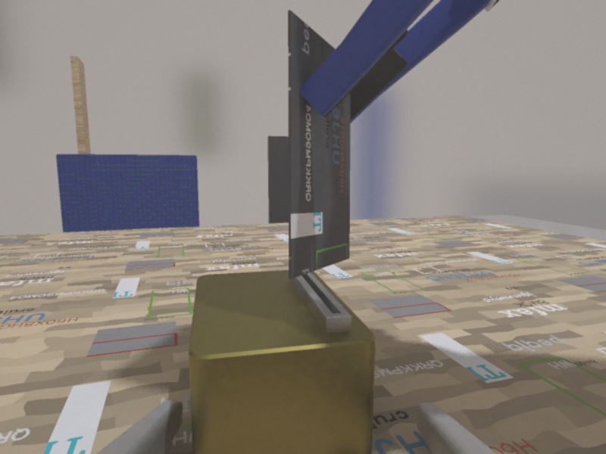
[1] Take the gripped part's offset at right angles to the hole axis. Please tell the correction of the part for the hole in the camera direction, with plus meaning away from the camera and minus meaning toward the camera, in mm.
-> -2 mm
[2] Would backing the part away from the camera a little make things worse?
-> Yes
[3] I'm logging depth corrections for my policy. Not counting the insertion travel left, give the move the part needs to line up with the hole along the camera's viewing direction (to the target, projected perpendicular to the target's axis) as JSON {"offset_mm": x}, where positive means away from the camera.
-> {"offset_mm": -2}
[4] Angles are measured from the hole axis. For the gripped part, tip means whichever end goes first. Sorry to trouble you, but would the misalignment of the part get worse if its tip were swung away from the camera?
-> No
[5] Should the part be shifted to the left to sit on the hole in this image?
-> Yes
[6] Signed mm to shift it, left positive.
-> 3 mm
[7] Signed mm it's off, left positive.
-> -3 mm
